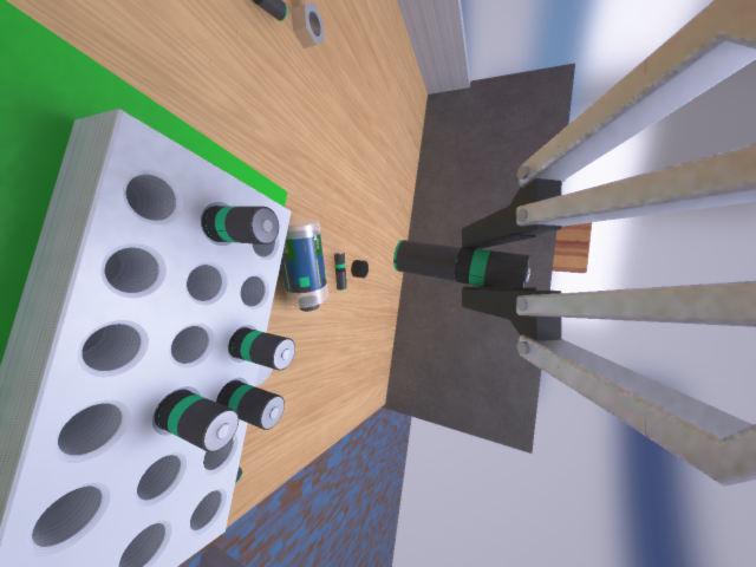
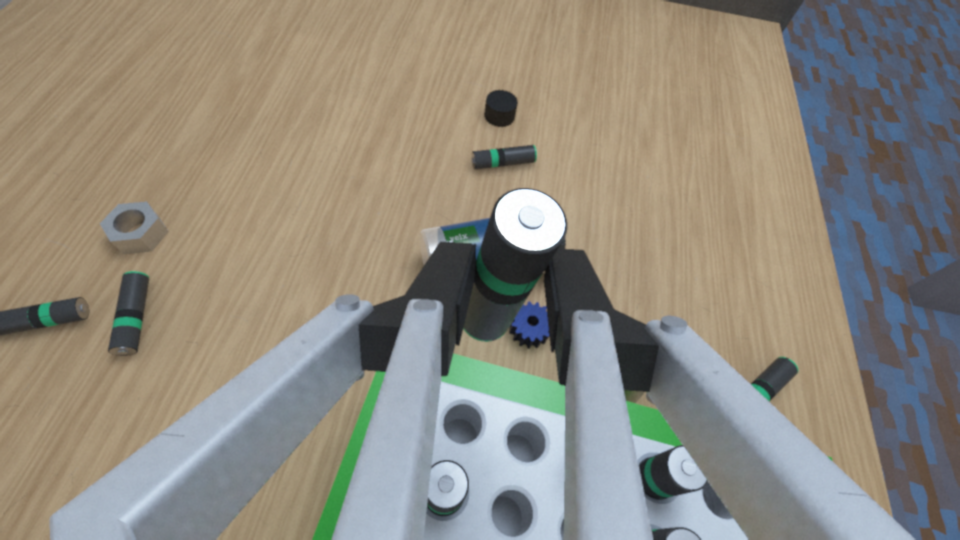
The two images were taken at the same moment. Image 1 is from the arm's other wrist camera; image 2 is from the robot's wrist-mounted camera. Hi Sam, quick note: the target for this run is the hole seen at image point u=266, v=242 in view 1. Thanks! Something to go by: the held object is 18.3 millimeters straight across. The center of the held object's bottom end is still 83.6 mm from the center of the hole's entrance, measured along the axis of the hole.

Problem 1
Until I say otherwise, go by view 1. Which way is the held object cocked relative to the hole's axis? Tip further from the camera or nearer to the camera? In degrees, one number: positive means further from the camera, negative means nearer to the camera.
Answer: 3.6
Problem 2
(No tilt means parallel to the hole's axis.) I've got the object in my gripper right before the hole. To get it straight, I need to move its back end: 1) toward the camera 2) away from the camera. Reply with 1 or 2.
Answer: 2
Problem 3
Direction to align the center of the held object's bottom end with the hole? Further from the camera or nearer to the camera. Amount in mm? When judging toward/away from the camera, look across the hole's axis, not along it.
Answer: 17.8 mm nearer
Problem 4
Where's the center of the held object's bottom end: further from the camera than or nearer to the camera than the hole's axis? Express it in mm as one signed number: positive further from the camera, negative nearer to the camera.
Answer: 17.8
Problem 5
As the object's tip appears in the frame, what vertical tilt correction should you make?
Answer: Tip tilted down
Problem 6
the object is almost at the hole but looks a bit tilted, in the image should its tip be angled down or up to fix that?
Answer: its tip should be angled down.
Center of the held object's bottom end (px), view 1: (400, 255)
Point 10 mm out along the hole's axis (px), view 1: (278, 242)
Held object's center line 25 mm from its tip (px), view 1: (442, 262)
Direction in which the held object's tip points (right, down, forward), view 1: [-0.87, -0.18, 0.45]
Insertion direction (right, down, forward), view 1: [-0.91, -0.11, 0.40]
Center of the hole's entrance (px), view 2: (462, 422)
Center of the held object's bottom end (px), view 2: (484, 317)
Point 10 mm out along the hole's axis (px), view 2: (464, 417)
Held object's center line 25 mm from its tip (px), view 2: (498, 288)
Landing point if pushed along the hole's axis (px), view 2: (468, 386)
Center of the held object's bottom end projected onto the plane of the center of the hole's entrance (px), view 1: (285, 247)
